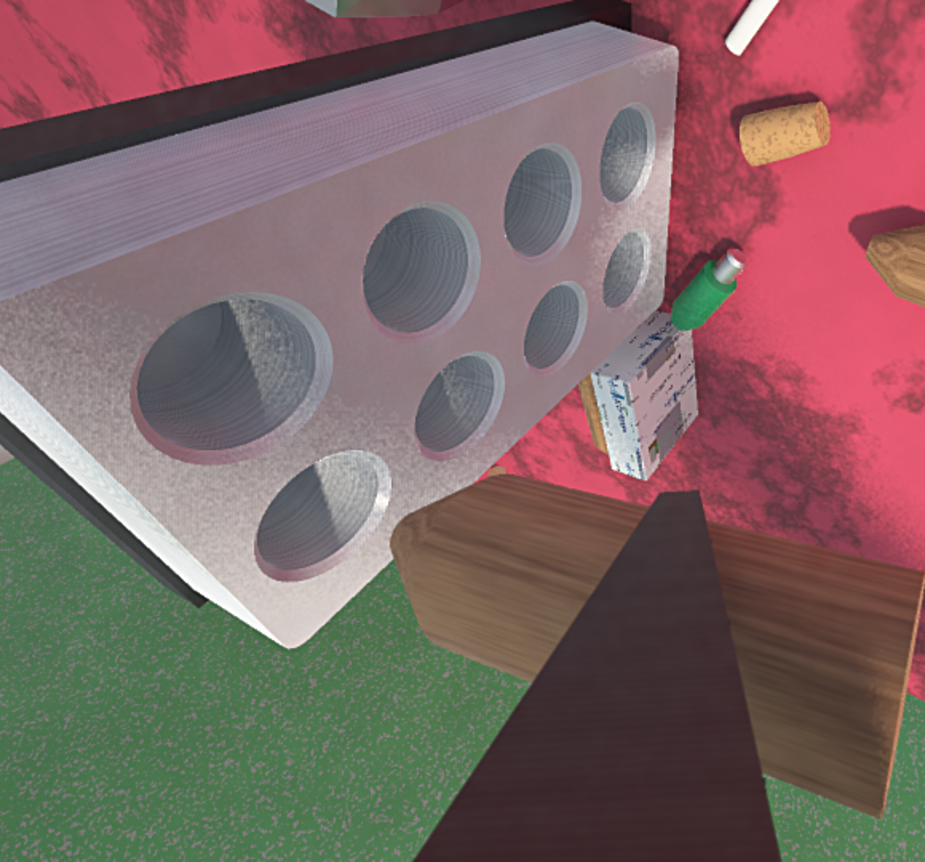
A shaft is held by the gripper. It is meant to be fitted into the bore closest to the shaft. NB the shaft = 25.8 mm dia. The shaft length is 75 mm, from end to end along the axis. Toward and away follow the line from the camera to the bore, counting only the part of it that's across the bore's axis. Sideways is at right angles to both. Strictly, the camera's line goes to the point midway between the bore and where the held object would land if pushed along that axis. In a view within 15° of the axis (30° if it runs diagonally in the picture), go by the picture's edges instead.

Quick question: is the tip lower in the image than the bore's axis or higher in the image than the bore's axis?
lower
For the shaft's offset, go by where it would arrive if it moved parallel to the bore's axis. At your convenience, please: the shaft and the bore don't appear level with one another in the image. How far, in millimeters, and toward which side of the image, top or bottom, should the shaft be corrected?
Toward the top, 8.9 mm
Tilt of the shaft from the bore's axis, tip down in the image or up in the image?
down
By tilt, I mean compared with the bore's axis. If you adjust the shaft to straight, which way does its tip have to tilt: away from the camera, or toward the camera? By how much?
Toward the camera, 13.9 degrees
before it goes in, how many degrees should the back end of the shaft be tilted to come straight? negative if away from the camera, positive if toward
-13.9°
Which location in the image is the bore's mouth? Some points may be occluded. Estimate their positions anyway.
(245, 380)
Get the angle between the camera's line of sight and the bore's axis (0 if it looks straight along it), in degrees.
41.4°
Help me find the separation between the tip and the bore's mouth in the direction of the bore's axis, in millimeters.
45.0 mm
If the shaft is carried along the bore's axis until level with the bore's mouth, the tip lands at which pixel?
(207, 422)
